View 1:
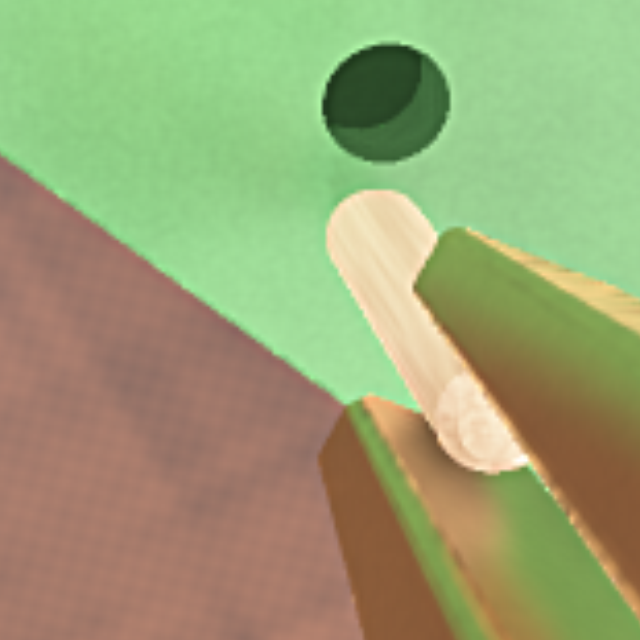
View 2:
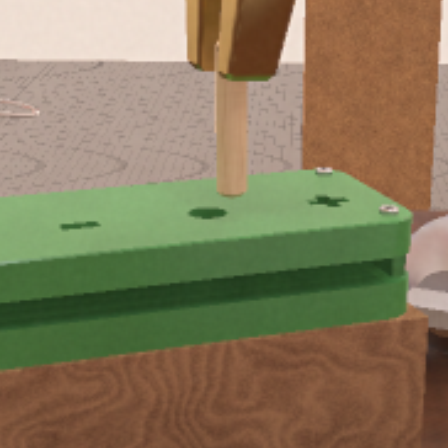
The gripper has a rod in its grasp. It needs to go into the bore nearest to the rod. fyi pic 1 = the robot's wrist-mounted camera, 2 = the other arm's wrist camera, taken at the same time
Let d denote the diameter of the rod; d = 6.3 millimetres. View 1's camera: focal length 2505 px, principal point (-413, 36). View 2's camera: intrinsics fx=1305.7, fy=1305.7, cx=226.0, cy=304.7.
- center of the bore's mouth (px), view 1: (386, 103)
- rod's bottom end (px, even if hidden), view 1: (372, 230)
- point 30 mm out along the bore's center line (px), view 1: (507, 255)
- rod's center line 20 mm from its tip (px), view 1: (448, 344)
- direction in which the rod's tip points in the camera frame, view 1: [0.09, -0.25, 0.96]
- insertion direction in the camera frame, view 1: [0.09, -0.25, 0.96]
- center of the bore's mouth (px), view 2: (207, 213)
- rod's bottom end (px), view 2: (231, 194)
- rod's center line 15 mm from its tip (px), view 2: (231, 122)
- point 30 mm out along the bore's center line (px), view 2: (207, 69)
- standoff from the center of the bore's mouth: 5.4 mm
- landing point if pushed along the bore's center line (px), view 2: (231, 220)
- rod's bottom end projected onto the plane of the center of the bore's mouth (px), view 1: (355, 204)

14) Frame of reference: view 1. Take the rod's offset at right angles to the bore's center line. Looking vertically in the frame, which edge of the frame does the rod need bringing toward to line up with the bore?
The top edge

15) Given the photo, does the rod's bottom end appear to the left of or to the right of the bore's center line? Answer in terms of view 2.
right
